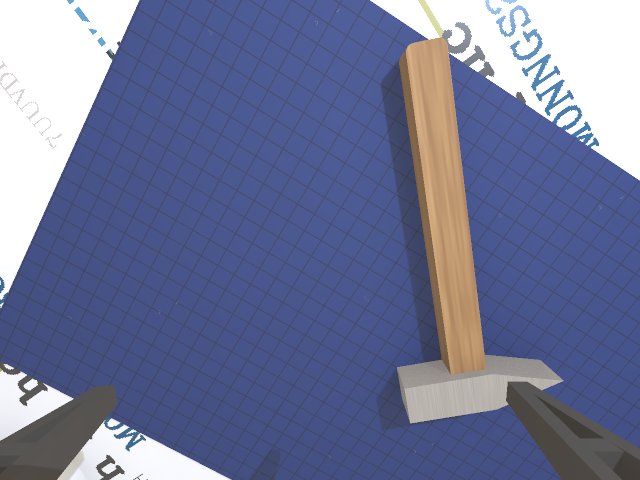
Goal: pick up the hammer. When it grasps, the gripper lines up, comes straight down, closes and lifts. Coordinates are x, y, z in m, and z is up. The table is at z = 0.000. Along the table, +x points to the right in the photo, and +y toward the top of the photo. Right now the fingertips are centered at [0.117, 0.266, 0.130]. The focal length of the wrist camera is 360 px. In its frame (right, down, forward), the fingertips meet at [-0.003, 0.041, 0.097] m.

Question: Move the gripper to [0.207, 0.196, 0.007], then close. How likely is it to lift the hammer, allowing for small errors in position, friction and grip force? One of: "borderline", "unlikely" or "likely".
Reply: borderline
